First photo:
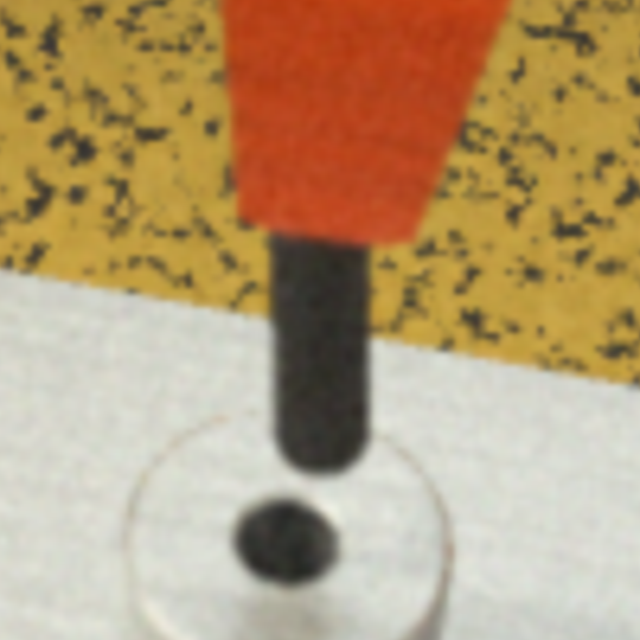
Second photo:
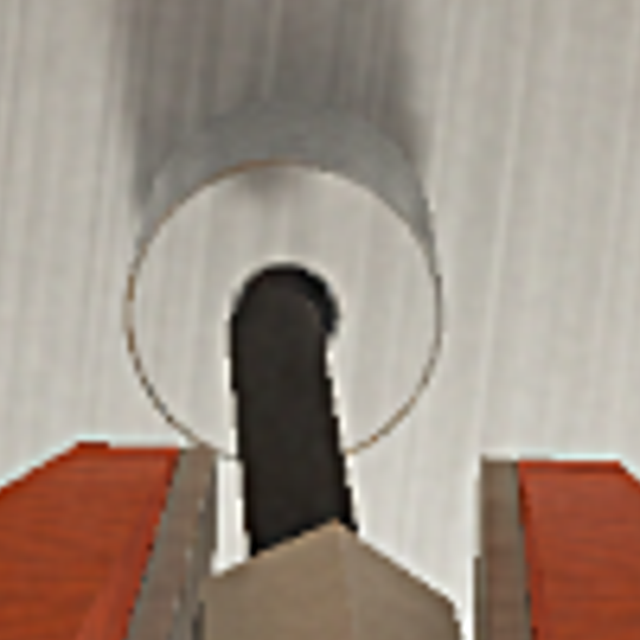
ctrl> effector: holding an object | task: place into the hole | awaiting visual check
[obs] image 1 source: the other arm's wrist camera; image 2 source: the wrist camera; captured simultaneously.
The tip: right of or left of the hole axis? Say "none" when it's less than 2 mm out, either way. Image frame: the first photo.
none
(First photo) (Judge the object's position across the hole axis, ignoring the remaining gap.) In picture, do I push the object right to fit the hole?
No
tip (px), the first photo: (321, 436)
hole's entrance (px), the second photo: (284, 316)
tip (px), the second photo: (274, 332)
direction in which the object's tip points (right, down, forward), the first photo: [0.03, 0.60, 0.80]
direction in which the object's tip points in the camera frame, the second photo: [-0.09, -0.19, 0.98]
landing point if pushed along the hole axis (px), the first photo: (311, 533)
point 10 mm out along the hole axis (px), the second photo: (282, 362)
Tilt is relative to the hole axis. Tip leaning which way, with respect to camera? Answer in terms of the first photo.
Away from the camera.
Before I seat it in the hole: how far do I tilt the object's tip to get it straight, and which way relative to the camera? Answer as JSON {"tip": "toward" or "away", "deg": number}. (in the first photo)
{"tip": "toward", "deg": 3}
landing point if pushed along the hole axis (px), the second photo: (276, 294)
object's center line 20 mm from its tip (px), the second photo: (292, 463)
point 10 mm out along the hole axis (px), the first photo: (299, 422)
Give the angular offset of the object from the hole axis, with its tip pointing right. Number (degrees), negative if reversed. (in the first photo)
3
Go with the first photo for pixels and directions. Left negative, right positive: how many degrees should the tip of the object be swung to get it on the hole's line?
-3°
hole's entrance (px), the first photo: (288, 538)
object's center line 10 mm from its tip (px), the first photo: (320, 320)
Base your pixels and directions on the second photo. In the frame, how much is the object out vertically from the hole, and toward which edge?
1 mm, toward the top edge
